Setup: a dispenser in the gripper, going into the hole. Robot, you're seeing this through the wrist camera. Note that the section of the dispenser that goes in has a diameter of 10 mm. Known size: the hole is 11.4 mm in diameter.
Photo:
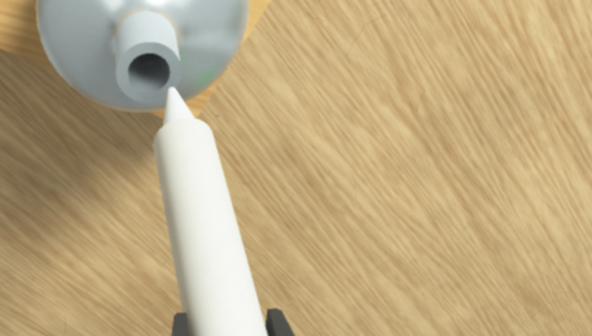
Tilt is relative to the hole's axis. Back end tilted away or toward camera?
away
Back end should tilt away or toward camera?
toward
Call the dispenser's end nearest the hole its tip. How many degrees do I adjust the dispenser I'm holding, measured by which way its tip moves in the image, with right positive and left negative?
2°
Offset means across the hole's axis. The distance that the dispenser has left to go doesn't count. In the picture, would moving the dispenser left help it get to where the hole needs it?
Yes
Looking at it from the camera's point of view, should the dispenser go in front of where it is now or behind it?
behind
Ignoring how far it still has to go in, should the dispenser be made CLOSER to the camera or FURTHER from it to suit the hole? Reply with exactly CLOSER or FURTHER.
FURTHER
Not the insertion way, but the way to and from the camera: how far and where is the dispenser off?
1.6 mm too close to the camera
